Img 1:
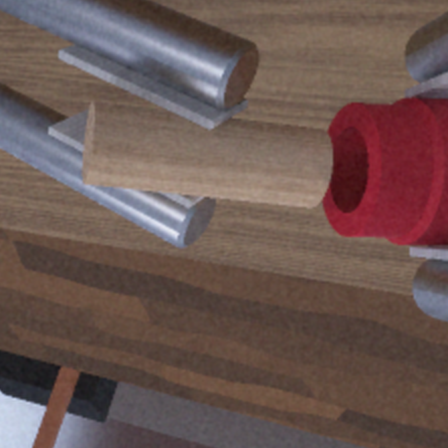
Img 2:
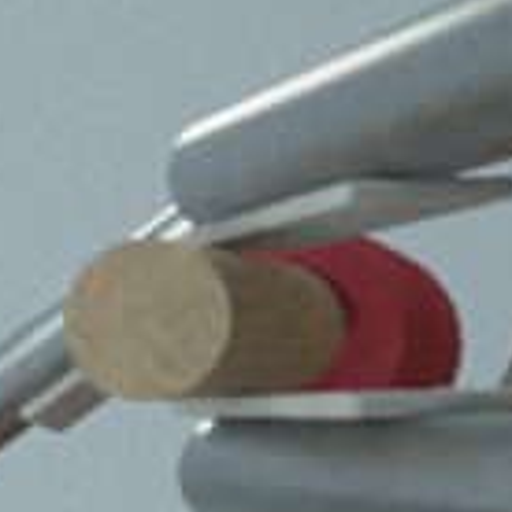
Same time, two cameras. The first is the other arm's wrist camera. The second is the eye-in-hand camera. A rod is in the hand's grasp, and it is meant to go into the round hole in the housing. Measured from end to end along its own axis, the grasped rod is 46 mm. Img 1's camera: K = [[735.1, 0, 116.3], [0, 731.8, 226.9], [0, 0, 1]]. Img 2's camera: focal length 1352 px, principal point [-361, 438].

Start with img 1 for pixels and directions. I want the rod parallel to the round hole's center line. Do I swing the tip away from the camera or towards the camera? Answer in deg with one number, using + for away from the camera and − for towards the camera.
0
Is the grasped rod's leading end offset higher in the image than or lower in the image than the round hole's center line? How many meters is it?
0.000 m
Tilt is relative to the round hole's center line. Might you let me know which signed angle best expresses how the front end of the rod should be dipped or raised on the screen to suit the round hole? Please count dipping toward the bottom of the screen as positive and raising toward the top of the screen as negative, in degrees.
-5°
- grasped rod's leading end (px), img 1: [314, 168]
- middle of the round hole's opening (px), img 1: [347, 170]
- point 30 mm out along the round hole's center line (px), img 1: [202, 166]
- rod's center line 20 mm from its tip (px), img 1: [218, 157]
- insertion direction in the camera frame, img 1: [0.99, 0.01, 0.15]
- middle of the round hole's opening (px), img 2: [285, 334]
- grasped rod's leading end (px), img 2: [271, 329]
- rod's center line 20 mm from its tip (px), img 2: [222, 325]
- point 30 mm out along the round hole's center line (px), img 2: [201, 311]
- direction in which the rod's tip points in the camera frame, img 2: [0.63, -0.04, 0.77]
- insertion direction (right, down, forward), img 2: [0.66, 0.03, 0.75]
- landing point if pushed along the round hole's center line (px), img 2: [288, 334]
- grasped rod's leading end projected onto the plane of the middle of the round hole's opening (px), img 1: [347, 169]
